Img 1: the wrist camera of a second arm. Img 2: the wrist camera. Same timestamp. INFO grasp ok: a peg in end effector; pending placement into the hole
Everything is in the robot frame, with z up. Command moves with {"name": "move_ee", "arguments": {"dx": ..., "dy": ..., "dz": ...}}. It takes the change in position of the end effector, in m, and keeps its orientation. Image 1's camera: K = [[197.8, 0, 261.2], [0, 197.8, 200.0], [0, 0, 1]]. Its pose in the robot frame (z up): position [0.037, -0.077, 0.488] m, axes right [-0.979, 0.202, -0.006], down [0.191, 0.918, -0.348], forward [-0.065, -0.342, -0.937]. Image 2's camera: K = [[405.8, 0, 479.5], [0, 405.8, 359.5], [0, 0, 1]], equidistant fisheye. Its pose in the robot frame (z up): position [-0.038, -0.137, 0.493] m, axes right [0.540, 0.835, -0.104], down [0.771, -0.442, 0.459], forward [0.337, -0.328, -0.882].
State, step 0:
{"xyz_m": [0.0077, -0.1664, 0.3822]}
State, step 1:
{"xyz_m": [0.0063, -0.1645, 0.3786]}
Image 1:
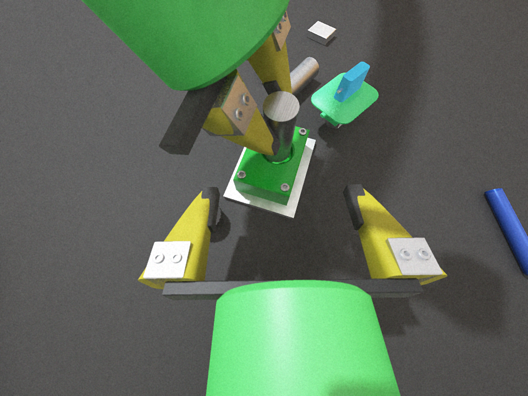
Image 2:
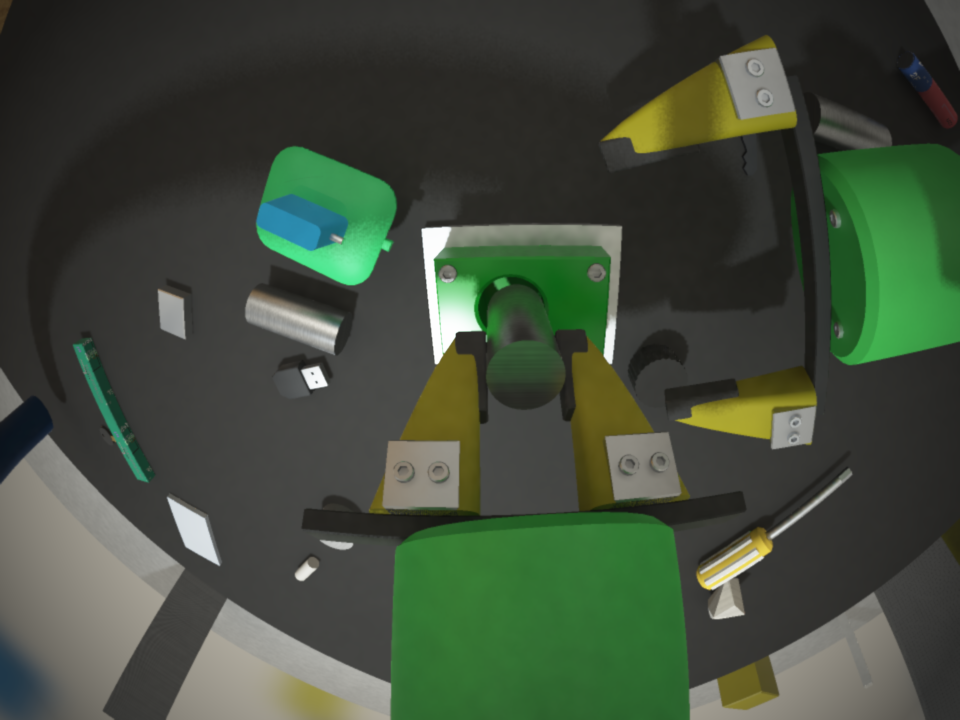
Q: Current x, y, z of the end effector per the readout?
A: [0.0063, -0.1645, 0.3786]
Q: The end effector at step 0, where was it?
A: [0.0077, -0.1664, 0.3822]
